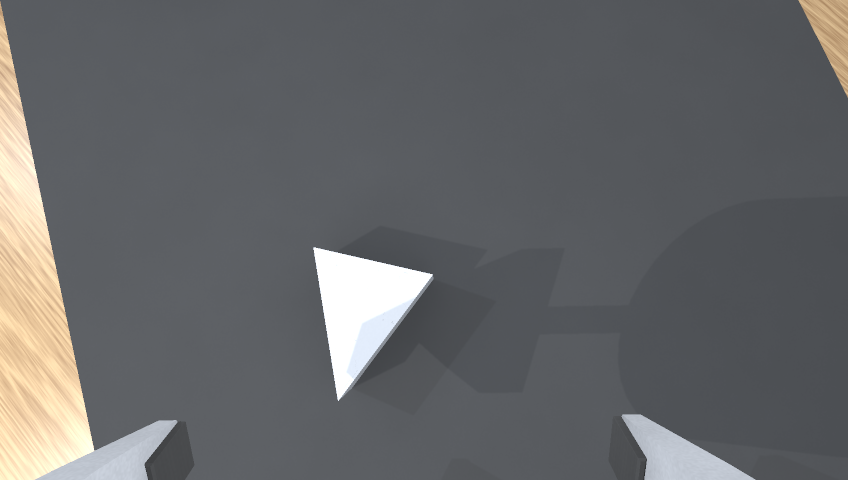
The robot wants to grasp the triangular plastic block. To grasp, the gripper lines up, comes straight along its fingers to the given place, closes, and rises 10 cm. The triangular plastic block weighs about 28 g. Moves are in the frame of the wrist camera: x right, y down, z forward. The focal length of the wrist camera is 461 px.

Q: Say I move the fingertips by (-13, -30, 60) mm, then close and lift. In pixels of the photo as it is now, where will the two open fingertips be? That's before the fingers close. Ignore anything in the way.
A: (236, 295) and (512, 290)

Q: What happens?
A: It's held firmly, and lifts cleanly.

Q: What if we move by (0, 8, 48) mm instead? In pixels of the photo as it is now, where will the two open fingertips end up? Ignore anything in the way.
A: (258, 406) and (555, 402)

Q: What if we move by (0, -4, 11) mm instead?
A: (210, 412) and (594, 407)

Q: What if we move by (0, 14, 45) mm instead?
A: (255, 426) and (557, 423)

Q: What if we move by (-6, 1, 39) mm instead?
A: (230, 394) and (543, 390)

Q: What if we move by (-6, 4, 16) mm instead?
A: (199, 431) and (567, 426)

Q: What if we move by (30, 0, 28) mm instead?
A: (333, 403) and (672, 399)
